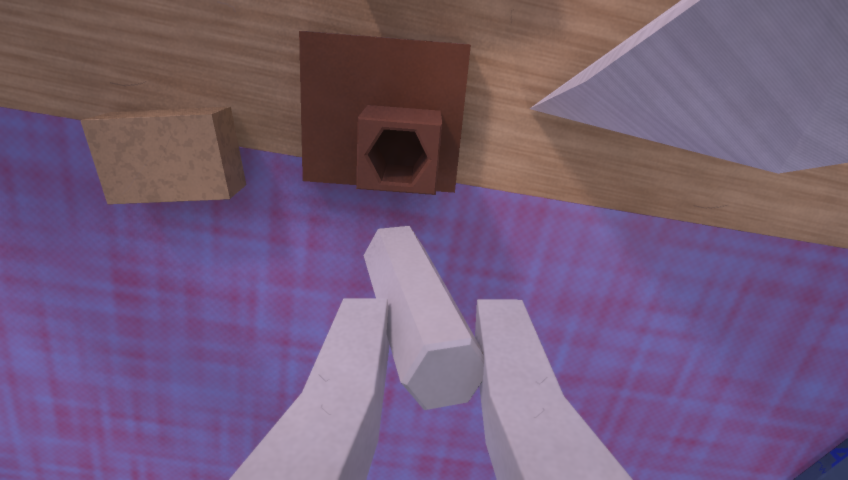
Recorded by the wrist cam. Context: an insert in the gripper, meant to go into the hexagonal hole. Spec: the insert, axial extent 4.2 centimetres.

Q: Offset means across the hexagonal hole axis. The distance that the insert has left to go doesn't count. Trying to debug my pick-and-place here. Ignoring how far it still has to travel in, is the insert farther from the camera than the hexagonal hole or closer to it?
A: Farther

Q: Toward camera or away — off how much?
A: 17.1 mm away from the camera.

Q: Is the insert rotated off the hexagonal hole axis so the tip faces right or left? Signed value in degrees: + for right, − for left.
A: -14

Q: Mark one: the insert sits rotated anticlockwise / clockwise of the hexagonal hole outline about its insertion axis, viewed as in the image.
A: anticlockwise

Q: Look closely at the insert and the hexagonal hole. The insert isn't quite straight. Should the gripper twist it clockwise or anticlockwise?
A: clockwise

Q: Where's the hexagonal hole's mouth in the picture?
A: [397, 157]

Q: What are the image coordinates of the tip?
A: [394, 250]

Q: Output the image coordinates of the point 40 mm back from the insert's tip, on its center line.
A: [445, 369]

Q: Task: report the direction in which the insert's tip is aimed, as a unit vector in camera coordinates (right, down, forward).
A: [-0.23, -0.40, 0.89]

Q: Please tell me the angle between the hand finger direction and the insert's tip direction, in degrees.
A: 15 degrees

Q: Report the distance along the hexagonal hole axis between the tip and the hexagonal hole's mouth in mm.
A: Unclear when looking along the axis: roughly 5 to 17 mm. A side view would help.

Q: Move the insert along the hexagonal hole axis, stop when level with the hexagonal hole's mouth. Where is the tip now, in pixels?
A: [397, 228]
